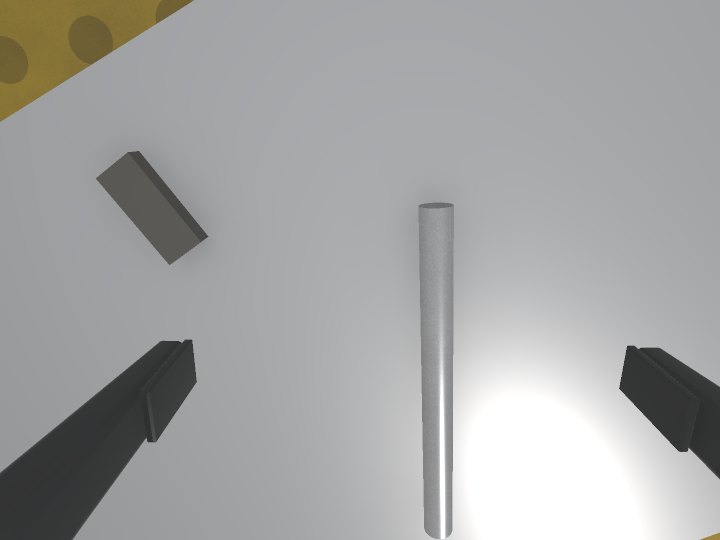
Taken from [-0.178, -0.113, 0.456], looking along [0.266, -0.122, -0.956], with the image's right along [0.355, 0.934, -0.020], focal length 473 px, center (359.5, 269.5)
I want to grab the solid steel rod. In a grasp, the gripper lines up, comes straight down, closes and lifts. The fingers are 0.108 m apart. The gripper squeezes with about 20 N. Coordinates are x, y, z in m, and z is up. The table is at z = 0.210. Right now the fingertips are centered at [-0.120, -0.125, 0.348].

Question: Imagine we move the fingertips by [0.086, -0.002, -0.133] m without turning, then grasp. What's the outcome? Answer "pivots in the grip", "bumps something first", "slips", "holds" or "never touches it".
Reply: holds

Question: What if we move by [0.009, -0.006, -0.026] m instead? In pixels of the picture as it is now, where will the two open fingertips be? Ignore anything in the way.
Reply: [219, 352] and [565, 357]

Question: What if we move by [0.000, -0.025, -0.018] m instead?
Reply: [142, 357] and [506, 362]
